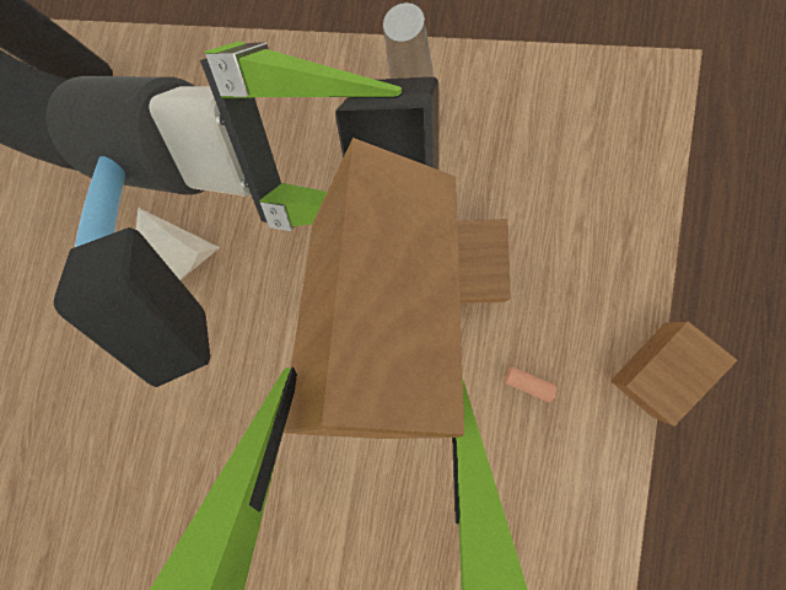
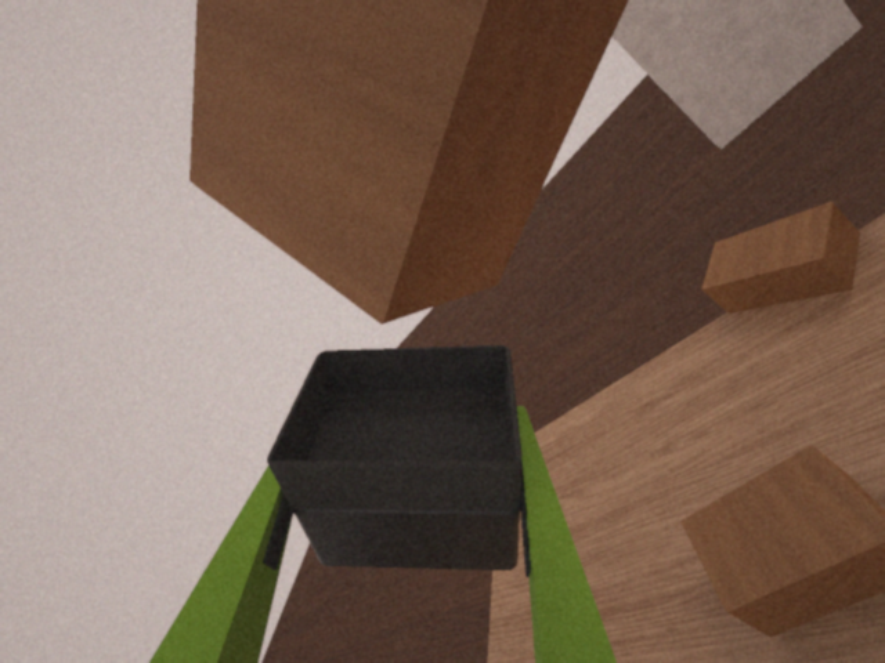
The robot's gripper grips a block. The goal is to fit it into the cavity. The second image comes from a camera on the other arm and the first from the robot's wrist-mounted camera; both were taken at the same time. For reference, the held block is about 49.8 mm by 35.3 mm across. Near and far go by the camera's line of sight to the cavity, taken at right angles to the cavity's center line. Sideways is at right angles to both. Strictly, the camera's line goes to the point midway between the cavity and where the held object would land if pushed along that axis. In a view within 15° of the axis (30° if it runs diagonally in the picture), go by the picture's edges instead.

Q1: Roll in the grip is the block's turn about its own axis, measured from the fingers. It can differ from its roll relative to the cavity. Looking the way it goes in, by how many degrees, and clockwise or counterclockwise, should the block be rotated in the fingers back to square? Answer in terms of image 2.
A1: It should be rotated 32° counterclockwise back to square.
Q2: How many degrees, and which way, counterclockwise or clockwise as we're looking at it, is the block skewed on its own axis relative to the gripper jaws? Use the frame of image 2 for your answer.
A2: 32 degrees clockwise
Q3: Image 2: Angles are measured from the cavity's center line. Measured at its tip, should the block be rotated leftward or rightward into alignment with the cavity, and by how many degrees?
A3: Rightward, 25°
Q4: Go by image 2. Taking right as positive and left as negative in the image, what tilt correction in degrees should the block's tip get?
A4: 25°
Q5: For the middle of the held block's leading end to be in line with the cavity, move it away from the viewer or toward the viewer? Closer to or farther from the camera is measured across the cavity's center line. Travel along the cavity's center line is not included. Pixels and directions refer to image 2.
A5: Toward
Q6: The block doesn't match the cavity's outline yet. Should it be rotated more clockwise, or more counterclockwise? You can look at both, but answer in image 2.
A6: It should be rotated more counterclockwise.
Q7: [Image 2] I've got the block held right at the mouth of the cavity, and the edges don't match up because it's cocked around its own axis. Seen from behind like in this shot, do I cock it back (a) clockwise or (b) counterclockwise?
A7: b
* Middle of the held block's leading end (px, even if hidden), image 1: (376,201)
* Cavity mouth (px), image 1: (385,169)
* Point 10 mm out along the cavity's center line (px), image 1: (380,179)
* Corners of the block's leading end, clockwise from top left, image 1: (354,138), (453,175), (391,242), (314,221)
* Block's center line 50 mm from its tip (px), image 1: (367,333)
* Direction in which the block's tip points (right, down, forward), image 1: [0.04, -0.92, 0.39]
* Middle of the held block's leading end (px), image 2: (351,239)
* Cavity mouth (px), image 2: (401,396)
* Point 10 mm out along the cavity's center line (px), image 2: (395,364)
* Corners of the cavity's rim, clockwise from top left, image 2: (321,352), (505,346), (516,460), (269,460)
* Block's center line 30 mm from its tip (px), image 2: (394,67)
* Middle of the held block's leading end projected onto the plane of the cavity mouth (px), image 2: (384,381)
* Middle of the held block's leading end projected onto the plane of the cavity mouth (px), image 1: (396,158)
